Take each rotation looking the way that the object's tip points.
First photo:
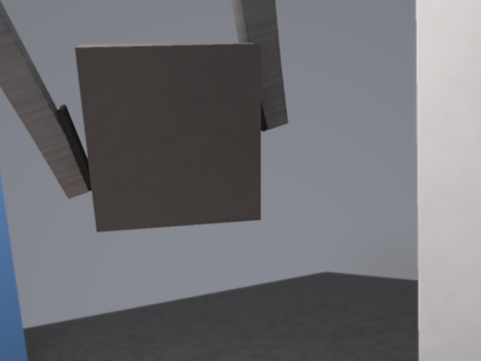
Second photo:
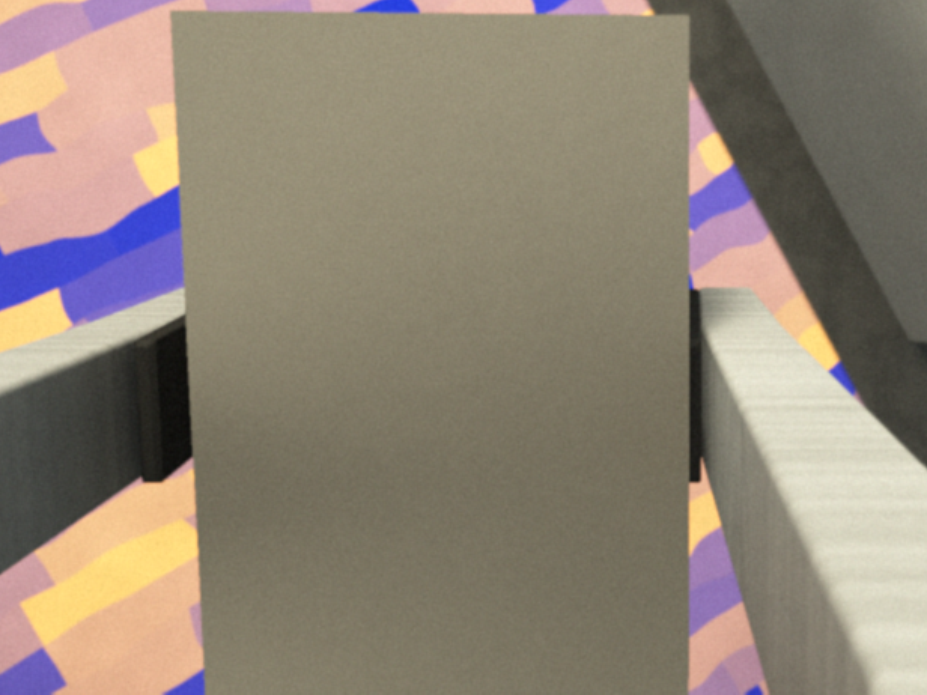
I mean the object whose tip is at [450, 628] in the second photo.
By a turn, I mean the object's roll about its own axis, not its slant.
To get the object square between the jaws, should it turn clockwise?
yes

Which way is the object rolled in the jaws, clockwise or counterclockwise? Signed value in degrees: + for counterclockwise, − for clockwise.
16

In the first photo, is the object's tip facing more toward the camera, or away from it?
toward
